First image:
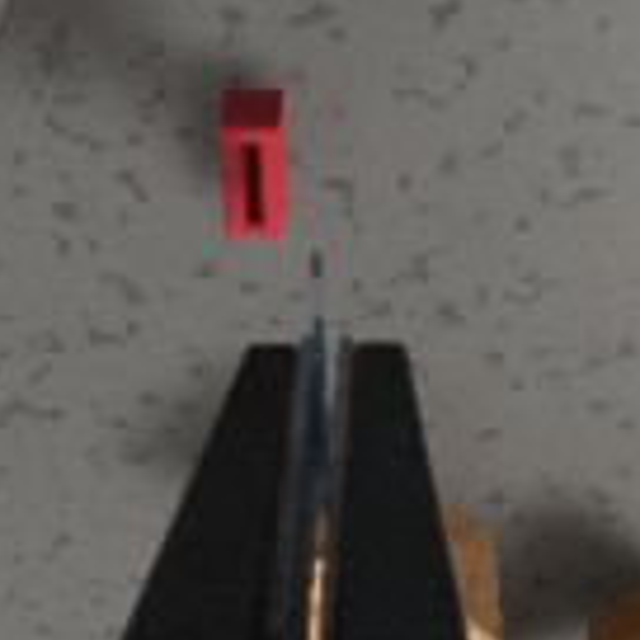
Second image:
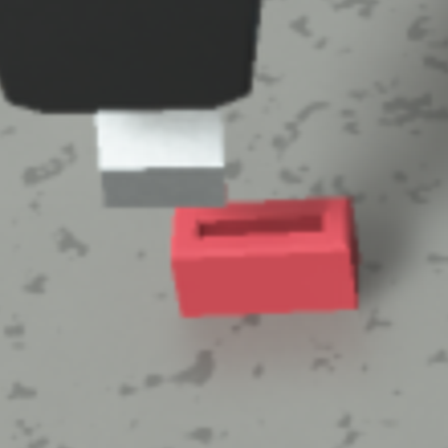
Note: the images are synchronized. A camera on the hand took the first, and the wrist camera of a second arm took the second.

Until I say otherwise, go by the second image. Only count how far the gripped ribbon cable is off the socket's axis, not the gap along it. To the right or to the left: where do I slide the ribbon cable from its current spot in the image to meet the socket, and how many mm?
To the right, 6.3 mm
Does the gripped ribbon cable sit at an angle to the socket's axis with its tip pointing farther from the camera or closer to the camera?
farther
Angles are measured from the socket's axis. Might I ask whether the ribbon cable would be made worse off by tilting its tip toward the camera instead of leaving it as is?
No
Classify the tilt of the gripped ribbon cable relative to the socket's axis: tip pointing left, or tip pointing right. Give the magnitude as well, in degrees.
5° left
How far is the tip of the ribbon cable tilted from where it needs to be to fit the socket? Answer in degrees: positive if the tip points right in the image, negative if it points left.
-5°
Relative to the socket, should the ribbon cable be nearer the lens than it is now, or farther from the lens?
Farther
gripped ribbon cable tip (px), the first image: (317, 290)
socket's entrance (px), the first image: (251, 186)
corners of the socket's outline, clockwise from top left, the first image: (241, 146), (259, 146), (262, 224), (245, 224)
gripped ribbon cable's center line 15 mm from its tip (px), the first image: (322, 397)
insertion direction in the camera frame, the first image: [-0.03, -0.52, 0.85]
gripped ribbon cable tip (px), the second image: (165, 202)
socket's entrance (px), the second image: (260, 223)
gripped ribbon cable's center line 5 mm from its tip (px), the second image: (161, 152)
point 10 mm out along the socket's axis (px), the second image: (243, 120)
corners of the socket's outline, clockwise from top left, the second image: (199, 218), (323, 212), (322, 228), (198, 234)
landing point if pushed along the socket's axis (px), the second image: (181, 289)
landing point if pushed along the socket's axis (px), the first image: (320, 231)
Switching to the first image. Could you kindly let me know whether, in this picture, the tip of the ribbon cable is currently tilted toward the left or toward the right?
The tip is tilted toward the left.
